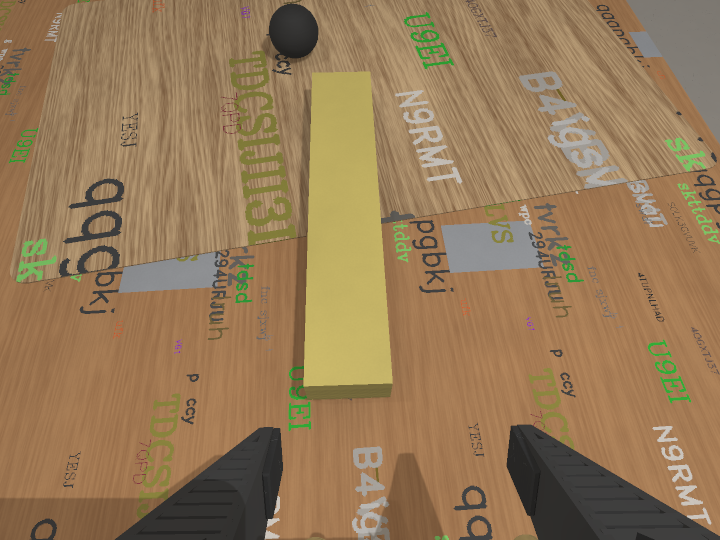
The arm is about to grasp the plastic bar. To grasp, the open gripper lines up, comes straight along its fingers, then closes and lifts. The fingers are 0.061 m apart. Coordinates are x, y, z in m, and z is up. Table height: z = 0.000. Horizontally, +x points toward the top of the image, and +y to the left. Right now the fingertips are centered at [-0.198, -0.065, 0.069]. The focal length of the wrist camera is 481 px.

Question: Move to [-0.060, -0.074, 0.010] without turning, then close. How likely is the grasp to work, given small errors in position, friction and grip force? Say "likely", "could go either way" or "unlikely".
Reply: unlikely

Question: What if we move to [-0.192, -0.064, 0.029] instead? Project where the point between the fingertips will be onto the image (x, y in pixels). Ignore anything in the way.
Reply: [384, 453]

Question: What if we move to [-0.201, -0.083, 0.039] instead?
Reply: [446, 477]

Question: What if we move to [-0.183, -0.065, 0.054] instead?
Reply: [390, 407]

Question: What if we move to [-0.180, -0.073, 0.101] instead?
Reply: [432, 334]
